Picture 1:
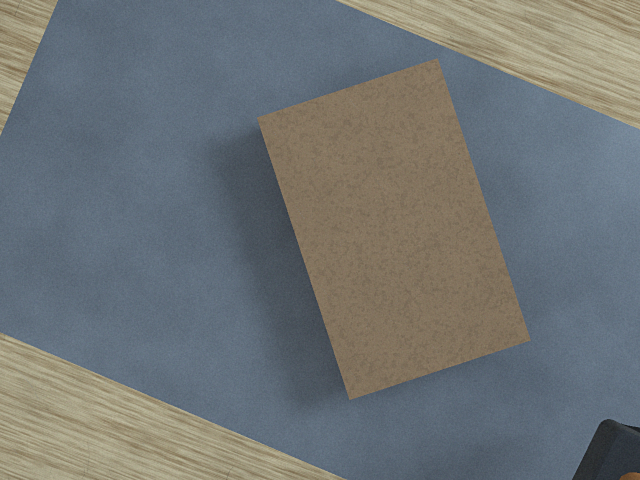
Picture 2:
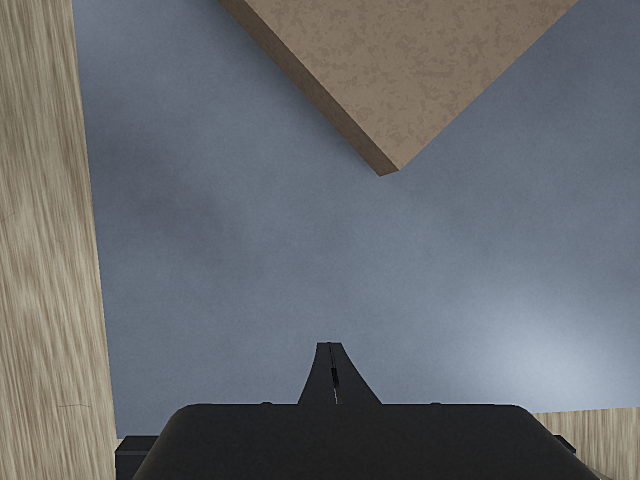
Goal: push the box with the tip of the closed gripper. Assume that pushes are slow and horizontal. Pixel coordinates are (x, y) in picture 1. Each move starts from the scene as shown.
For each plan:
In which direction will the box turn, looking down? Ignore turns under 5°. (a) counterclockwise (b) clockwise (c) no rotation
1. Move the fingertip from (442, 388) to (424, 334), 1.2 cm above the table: c
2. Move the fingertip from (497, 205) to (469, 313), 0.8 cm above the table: b
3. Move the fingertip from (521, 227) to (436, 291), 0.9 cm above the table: b
